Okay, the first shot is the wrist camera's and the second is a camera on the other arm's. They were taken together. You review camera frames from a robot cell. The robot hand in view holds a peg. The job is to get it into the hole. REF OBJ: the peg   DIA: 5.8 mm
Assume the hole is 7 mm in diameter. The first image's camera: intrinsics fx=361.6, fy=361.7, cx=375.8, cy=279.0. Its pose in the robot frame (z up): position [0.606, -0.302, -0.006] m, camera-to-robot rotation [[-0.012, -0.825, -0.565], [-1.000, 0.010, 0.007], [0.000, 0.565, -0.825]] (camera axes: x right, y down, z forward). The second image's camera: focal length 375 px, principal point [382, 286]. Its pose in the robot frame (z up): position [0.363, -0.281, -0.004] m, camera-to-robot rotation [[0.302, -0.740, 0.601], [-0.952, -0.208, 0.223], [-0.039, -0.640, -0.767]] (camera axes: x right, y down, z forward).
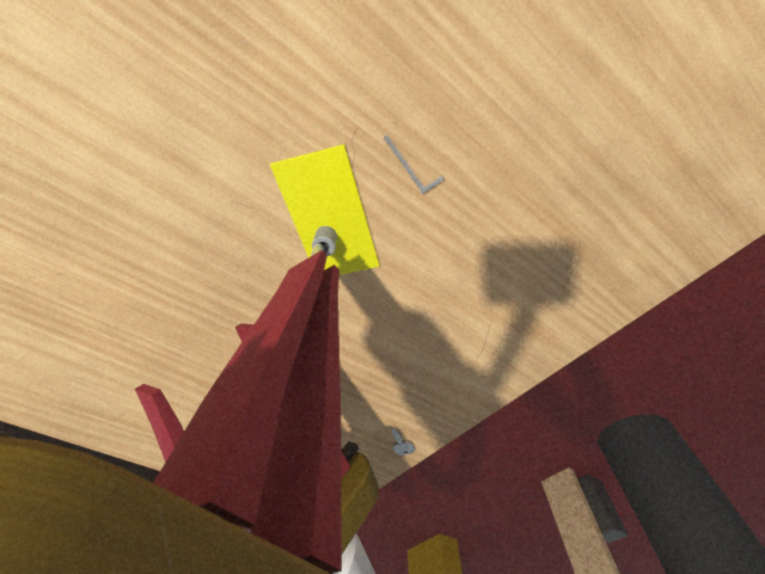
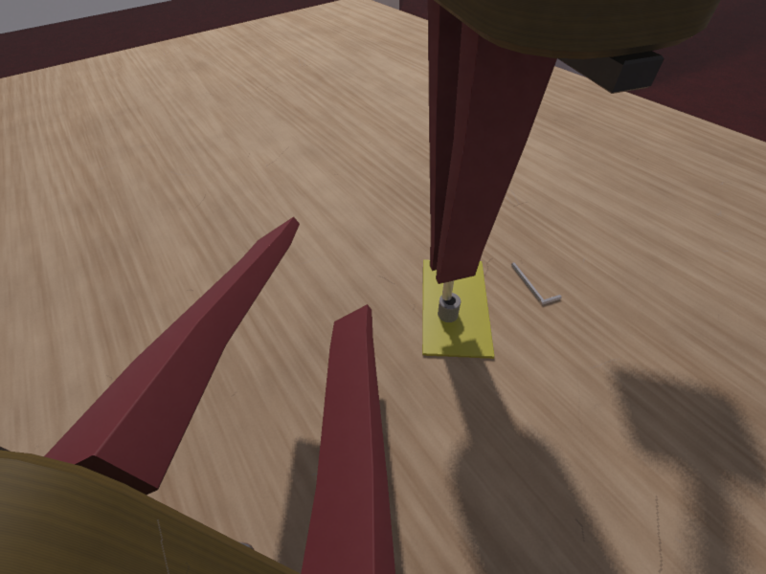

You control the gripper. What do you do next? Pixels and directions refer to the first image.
Shift the peg 2.4 mm right. Then slide it straight in.
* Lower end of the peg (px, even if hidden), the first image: [318, 247]
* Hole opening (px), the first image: [323, 247]
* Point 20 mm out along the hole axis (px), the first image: [318, 266]
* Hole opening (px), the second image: [450, 300]
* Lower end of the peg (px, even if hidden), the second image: [446, 297]
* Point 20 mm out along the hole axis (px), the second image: [453, 278]
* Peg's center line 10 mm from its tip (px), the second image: [448, 286]
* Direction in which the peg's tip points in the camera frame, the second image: [0.04, 0.64, 0.77]
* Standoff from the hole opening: 1.3 mm
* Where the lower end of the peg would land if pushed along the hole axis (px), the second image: [446, 298]
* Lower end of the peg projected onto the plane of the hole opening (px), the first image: [318, 246]

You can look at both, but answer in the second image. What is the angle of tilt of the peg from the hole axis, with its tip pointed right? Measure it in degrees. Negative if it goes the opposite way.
0
